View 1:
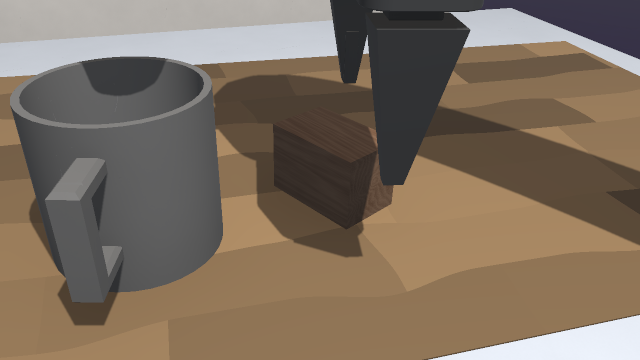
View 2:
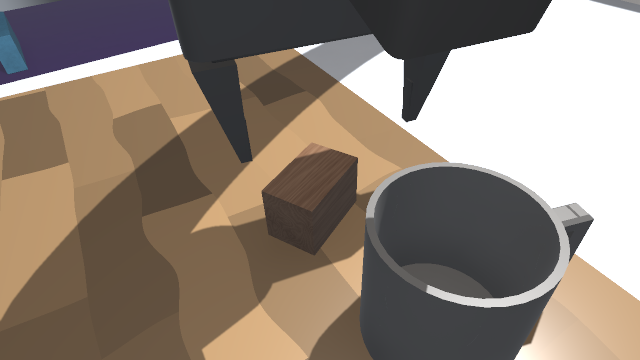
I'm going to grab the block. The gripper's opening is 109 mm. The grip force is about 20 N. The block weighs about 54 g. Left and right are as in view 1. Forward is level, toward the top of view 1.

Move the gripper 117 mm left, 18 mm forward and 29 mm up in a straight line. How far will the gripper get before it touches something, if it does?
About 82 mm
